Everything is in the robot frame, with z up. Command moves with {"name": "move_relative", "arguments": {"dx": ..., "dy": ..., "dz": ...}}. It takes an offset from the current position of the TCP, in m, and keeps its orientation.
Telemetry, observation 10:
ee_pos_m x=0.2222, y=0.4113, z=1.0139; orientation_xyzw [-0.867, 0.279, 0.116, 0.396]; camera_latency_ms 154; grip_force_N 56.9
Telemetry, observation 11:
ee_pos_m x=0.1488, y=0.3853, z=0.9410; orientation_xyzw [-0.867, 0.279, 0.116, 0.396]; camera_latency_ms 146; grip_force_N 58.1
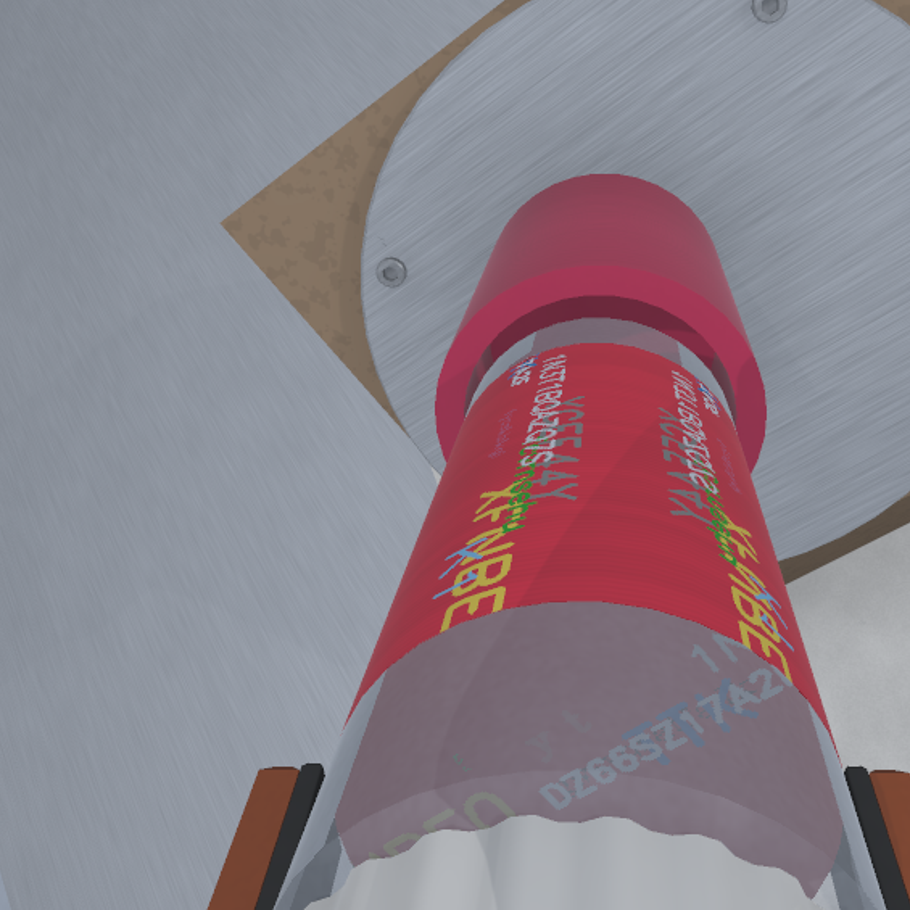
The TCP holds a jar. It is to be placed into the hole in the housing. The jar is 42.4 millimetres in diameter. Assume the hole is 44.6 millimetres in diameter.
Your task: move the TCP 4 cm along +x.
{"name": "move_relative", "arguments": {"dx": 0.0400, "dy": 0.0000, "dz": 0.0000}}
